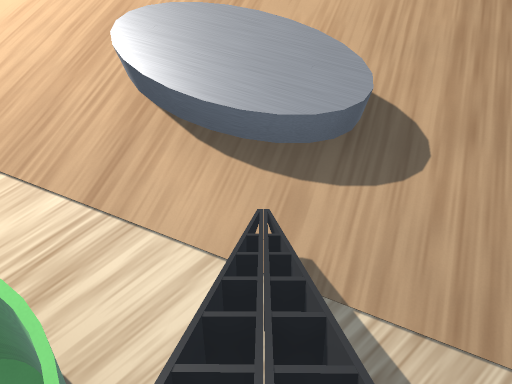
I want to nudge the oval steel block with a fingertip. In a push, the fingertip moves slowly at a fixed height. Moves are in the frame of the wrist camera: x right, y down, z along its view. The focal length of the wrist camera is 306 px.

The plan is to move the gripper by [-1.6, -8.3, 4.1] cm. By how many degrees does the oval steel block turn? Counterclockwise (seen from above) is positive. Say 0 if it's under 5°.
0

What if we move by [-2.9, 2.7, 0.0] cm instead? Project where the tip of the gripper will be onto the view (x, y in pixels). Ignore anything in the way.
[198, 274]

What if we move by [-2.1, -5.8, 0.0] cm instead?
[217, 84]

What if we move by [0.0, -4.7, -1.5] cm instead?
[264, 98]

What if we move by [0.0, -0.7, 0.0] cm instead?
[263, 196]

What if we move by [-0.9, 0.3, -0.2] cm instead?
[243, 220]
